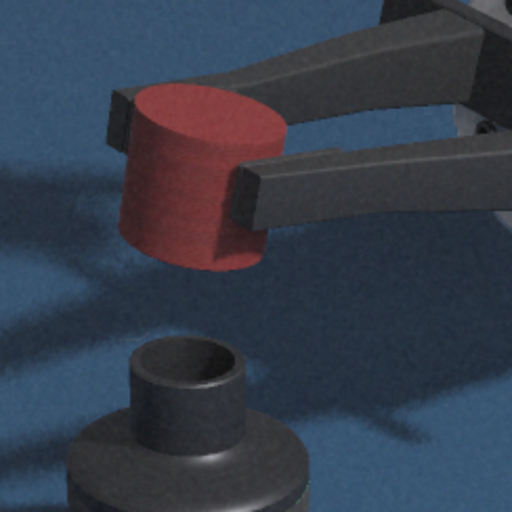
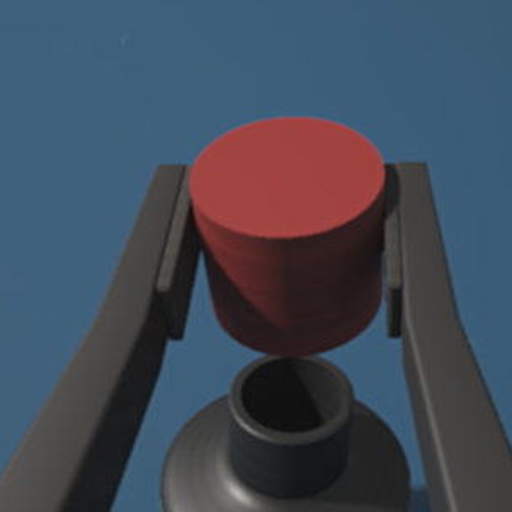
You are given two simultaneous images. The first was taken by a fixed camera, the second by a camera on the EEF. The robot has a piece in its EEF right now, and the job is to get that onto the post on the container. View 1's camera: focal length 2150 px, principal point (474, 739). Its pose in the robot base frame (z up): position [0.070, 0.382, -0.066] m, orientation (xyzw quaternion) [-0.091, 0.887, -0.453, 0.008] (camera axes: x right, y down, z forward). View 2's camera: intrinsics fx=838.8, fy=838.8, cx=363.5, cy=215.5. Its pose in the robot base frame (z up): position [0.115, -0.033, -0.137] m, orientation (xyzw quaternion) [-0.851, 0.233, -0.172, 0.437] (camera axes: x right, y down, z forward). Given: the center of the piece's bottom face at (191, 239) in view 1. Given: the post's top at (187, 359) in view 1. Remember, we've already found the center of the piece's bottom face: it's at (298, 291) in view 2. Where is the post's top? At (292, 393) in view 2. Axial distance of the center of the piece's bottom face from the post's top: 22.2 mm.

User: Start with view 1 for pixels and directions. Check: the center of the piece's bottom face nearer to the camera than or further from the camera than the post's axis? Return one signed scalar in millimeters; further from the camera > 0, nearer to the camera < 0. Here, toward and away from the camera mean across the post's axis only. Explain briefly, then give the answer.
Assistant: View 1: leading end at (191, 239), post at (187, 359)
View 2: leading end at (298, 291), post at (292, 393)
Let g be the gap along the axis, d the offset away from view 1's camera, and s the offset to the right in view 1
s ≈ 0.9 mm
In view 1 it looks 20.2 mm out along the axis: 0.9 g + 0.45 d = 20.2
In view 2 it looks 14.6 mm out along the axis: 0.69 g - 0.48 d - 0.54 s = 14.6
Solving: g = 22.2 mm, d = 0.5 mm
Final answer: 0.5
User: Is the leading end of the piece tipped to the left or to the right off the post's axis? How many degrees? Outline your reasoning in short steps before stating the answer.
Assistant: Leading end at (191, 239)
20 mm back along its center line: (209, 126)
If it were straight, that would be at (190, 124)
The difference has a component of 19.2 px to the right
At about 6.13 px/mm, that's 19.2 / 6.13 = 3.1 mm
Its top leans asin(3.1 / 20) = 9° that way, so its leading end points to the left
Final answer: 9° left
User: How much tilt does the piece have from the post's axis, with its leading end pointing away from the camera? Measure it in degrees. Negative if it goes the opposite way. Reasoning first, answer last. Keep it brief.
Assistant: If it were straight, the piece would be seen about 67° from end-on
It's seen about 67° from end-on
Its top leans 67 - 67 = 0°
Final answer: 0
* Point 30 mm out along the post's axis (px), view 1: (185, 197)
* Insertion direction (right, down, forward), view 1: [-0.07, 0.80, 0.59]
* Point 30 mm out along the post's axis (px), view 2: (301, 244)
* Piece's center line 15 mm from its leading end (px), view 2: (291, 214)
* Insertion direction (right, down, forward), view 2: [-0.09, 0.82, 0.56]
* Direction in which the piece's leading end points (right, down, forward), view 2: [0.01, 0.75, 0.66]
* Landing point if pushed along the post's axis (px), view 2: (291, 398)
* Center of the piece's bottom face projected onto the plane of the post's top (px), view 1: (192, 357)
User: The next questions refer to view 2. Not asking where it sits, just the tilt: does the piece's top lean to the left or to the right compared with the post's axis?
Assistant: Left
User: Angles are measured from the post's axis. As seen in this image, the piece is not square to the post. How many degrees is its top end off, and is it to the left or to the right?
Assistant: 6 degrees, to the left
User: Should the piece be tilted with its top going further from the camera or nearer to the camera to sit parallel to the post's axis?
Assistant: Further
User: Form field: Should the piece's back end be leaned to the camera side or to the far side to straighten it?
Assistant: The back end should be leaned 7° to the far side.
